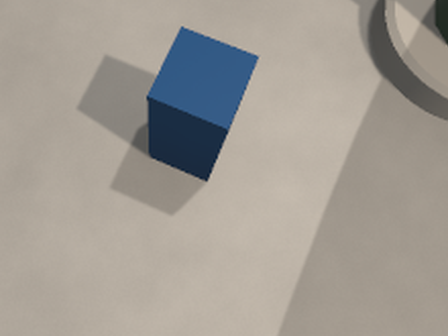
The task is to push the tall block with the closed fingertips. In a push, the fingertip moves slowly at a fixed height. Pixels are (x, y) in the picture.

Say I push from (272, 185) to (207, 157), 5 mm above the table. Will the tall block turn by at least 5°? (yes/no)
yes
